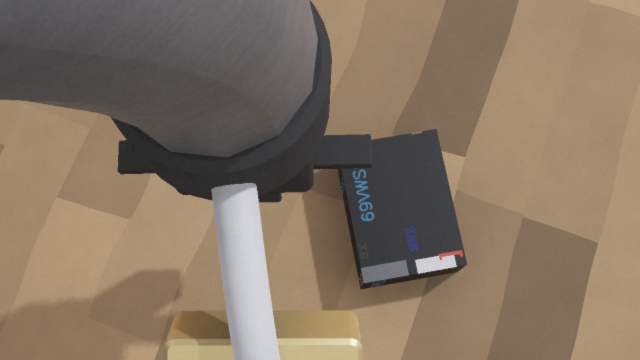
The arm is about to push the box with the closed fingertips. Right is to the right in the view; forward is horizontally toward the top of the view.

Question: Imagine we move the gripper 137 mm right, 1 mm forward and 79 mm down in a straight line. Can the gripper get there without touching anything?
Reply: No
